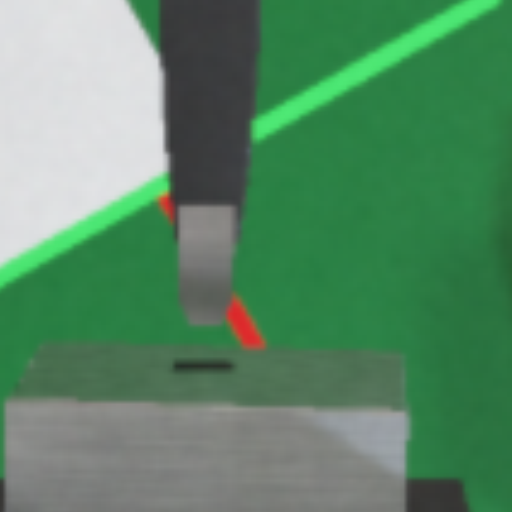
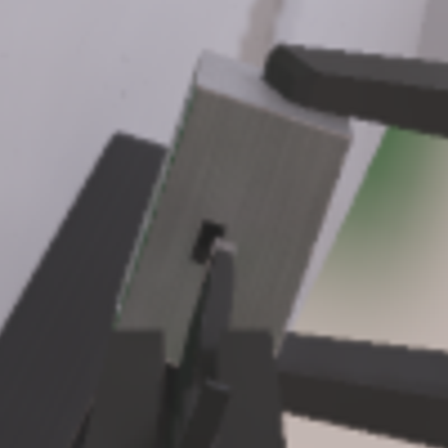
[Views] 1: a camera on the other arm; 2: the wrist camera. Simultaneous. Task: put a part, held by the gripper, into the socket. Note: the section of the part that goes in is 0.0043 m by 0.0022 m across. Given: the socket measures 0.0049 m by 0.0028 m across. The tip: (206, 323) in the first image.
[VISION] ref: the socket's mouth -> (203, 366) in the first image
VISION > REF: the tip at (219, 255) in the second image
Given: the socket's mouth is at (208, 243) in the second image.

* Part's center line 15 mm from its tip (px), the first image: (208, 138)
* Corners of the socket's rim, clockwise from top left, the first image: (175, 360), (235, 362), (232, 371), (172, 370)
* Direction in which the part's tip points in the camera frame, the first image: [-0.02, 0.99, 0.14]
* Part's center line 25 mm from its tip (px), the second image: (207, 326)
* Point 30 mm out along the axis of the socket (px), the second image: (200, 330)
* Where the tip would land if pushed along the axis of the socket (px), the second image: (220, 245)
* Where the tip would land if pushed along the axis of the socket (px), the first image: (205, 370)
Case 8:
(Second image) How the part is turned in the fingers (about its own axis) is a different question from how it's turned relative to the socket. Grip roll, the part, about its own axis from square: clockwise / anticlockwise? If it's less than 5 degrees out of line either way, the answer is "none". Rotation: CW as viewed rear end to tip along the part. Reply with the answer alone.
Clockwise
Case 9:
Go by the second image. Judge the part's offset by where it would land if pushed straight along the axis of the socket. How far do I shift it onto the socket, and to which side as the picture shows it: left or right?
1 mm to the left
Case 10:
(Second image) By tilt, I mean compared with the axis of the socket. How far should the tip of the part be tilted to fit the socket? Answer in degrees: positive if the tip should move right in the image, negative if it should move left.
-2°
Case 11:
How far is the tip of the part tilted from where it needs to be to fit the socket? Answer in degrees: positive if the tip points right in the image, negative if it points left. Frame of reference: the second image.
+2°
